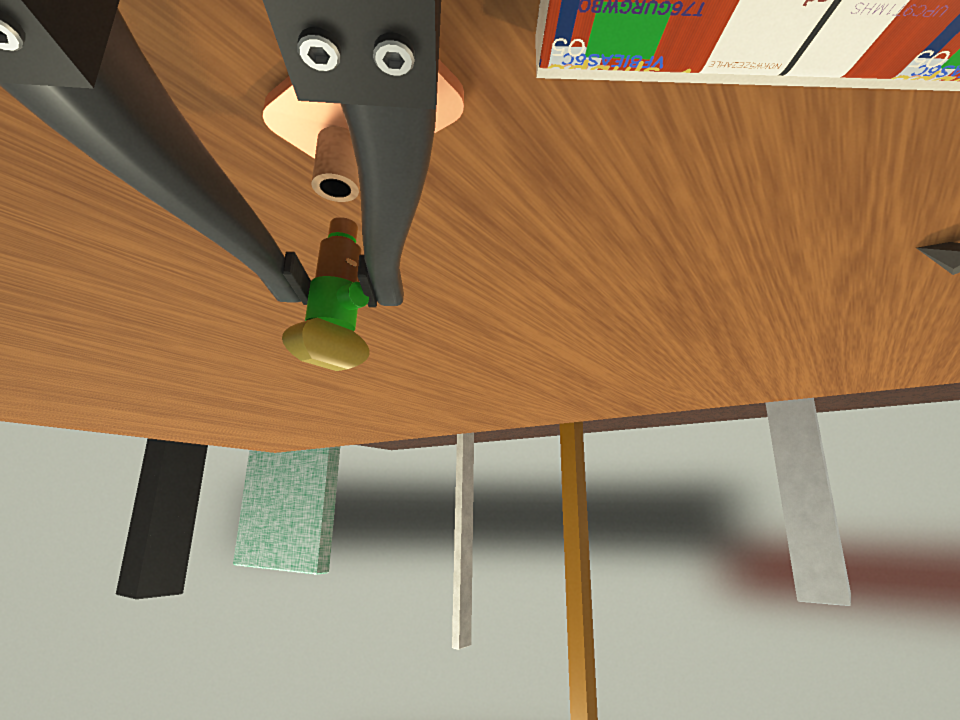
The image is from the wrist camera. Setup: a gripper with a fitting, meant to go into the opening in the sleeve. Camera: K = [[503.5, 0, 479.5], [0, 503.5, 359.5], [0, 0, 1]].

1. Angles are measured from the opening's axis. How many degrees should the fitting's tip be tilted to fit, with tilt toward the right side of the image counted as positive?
-2°

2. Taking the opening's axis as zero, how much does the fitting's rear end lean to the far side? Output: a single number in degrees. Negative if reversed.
2

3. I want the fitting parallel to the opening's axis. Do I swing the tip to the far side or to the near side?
Far side
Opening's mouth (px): [335, 188]
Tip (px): [344, 224]
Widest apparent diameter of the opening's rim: 32 px
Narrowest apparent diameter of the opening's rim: 18 px
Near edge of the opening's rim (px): [336, 179]
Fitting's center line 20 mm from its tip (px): [335, 286]
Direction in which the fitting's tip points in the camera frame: [0.05, -0.96, 0.28]
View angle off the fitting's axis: 61°
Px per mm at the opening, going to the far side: 2.0
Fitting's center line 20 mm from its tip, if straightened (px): [337, 286]
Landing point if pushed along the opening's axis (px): [347, 191]
